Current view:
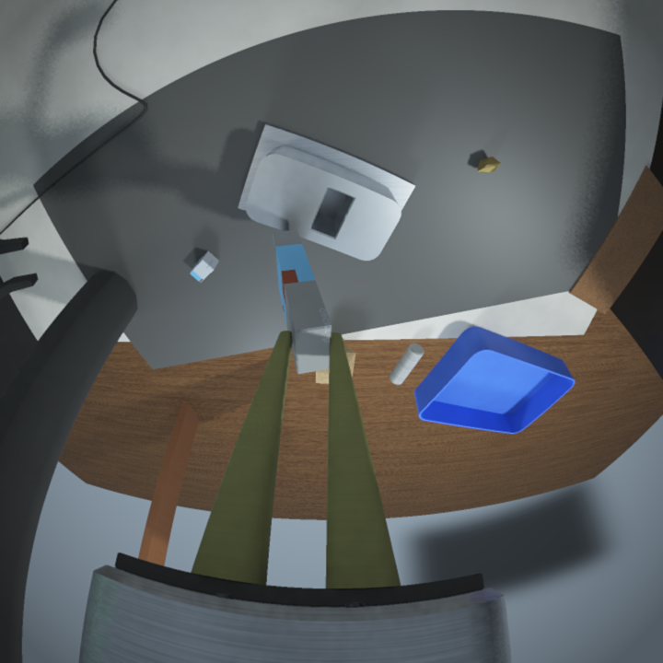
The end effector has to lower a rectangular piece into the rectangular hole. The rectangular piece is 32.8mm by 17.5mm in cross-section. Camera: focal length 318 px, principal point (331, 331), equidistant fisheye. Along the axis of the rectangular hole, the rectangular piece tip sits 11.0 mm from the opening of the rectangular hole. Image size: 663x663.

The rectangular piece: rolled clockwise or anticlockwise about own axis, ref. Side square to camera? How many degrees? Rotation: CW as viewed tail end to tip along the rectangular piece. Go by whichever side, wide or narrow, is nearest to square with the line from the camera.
clockwise, 10 degrees
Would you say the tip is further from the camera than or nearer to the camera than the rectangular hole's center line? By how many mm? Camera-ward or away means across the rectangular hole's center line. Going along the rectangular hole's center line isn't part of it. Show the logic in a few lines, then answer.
Tip at (285, 250), rectangular hole at (331, 213)
Gap along the axis ≈ 11.0 mm
Pushed straight in, it lands at (287, 243)
Its miss has a component of 36.7 px further from the camera
Scale that way ≈ 1.21 px/mm
Offset = 36.7 / 1.21 = 30.3 mm
=> further, 30.3 mm
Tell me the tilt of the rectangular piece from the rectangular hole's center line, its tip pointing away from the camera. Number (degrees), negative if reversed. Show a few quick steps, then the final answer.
Tip at (285, 250)
50 mm back along its center line: (296, 289)
If it were straight, that would be at (275, 287)
The difference has a component of 1.2 px further from the camera
At about 1.34 px/mm, that's 1.2 / 1.34 = 0.9 mm
Its tail end leans asin(0.9 / 50) = 1° that way, so its tip points nearer to the camera
=> -1
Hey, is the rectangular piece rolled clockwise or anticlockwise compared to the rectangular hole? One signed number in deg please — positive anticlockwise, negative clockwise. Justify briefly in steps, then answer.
Across its tip, its midline runs from (275, 251) to (296, 248)
Matched to the rectangular hole, that would run from (275, 247) to (295, 252)
So it's rolled about 21° anticlockwise
=> 21
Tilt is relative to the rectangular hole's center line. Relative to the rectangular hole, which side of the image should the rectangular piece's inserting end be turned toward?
Right
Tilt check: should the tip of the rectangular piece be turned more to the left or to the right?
right
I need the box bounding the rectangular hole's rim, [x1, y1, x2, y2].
[310, 187, 354, 238]
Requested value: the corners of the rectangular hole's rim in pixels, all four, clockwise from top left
(328, 187), (354, 198), (334, 238), (310, 229)
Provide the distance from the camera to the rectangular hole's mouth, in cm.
23.6 cm
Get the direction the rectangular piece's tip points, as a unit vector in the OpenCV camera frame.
[-0.24, -0.69, 0.68]
